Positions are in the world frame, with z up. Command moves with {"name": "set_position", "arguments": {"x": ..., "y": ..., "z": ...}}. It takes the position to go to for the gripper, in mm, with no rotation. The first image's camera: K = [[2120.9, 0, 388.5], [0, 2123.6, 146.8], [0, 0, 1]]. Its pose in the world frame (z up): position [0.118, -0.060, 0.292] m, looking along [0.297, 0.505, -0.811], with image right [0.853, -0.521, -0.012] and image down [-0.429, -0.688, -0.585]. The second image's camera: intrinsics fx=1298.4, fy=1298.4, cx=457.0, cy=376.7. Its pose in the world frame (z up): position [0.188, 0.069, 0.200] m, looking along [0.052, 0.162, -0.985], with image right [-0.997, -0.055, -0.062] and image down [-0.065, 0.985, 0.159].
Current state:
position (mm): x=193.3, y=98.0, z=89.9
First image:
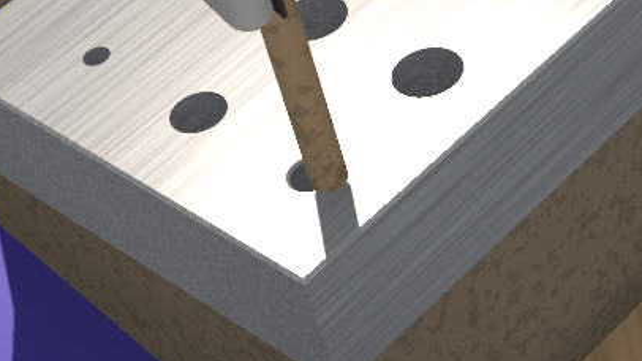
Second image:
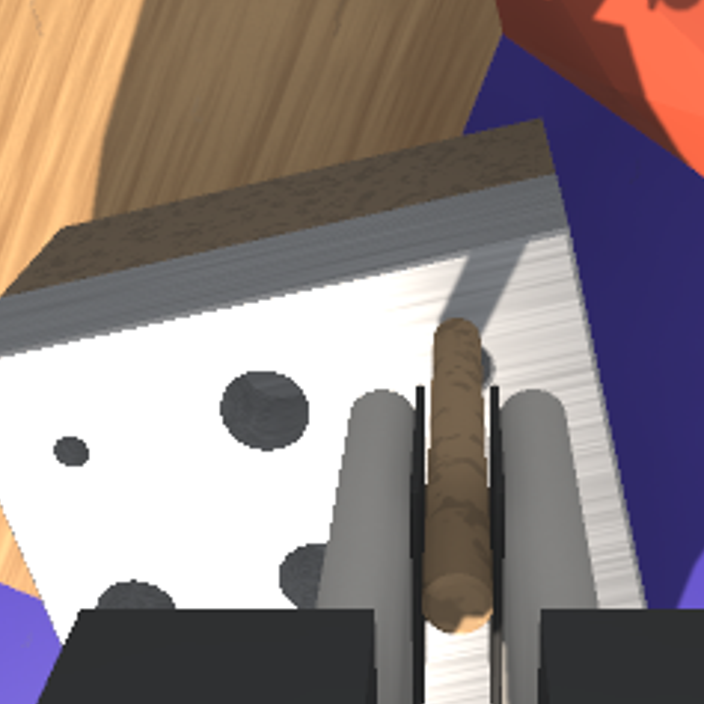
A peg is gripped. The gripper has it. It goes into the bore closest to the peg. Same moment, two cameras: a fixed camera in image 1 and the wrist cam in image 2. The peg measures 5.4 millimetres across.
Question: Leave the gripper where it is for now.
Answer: {"name": "set_position", "arguments": {"x": 193.3, "y": 98.0, "z": 89.9}}
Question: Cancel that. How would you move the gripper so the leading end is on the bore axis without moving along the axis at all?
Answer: {"name": "set_position", "arguments": {"x": 192.2, "y": 102.2, "z": 88.7}}
